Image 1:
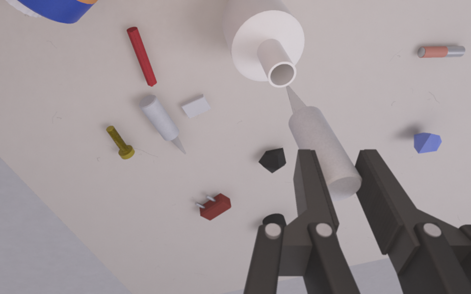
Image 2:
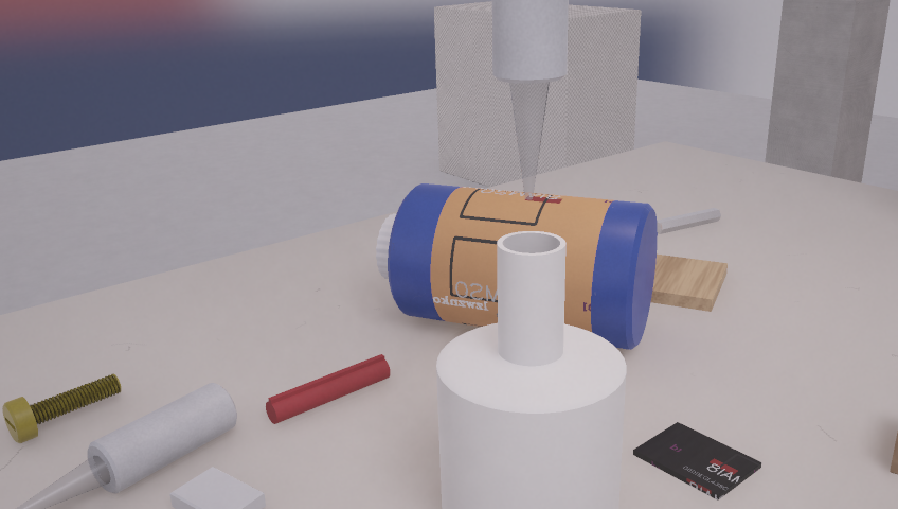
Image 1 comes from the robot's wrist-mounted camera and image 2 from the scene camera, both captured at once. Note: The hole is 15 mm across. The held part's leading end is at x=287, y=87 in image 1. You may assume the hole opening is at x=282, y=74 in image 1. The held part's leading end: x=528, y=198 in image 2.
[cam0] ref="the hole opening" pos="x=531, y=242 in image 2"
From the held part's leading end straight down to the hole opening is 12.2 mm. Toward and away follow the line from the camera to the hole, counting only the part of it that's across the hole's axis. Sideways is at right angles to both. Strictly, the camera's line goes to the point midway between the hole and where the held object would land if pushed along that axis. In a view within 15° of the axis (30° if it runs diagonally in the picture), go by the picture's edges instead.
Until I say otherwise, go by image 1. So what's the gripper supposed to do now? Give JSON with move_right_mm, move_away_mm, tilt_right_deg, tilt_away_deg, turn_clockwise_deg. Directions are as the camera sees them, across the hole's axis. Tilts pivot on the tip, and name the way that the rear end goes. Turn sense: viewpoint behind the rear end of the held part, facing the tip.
{"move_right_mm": 0.5, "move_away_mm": -0.8, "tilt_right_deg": 0, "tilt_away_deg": 0, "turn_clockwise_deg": 0}
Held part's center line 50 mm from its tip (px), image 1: x=318, y=144
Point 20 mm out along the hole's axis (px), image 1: x=291, y=93
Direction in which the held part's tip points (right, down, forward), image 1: [-0.16, -0.69, 0.71]
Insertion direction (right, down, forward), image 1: [-0.17, -0.69, 0.71]
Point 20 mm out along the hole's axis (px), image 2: x=531, y=168
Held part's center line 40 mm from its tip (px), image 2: x=529, y=37
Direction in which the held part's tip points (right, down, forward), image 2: [0.03, 0.93, 0.36]
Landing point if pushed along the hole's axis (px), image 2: x=528, y=243
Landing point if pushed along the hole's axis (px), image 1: x=282, y=76
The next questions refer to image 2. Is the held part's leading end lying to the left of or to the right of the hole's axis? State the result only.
Left
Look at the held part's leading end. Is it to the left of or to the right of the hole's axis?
Left
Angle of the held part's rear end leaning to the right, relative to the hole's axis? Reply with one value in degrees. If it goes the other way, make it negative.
0
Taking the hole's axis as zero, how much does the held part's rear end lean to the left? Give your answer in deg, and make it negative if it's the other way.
0
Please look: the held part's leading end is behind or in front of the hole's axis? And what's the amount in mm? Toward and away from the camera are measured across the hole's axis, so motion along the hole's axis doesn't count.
In front, 0.5 mm
